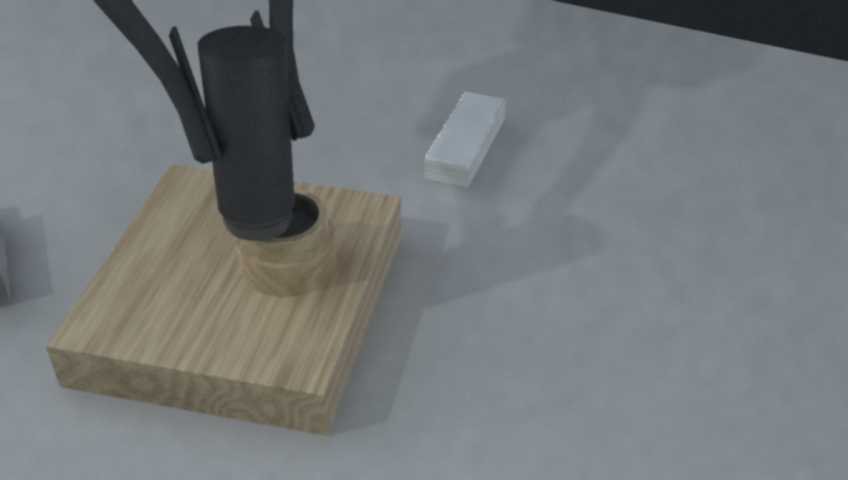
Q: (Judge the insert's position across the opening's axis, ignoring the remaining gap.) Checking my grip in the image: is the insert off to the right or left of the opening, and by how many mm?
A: Left, 9.0 mm

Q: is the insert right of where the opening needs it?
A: no

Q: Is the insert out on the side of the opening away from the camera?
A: No

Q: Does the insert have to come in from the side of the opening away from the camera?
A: No

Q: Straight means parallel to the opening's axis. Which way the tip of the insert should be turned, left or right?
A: It should be turned to the right.

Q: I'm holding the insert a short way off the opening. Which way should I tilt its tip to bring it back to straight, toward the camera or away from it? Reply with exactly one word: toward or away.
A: away

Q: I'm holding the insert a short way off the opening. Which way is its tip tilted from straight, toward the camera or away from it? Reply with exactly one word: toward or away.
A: toward
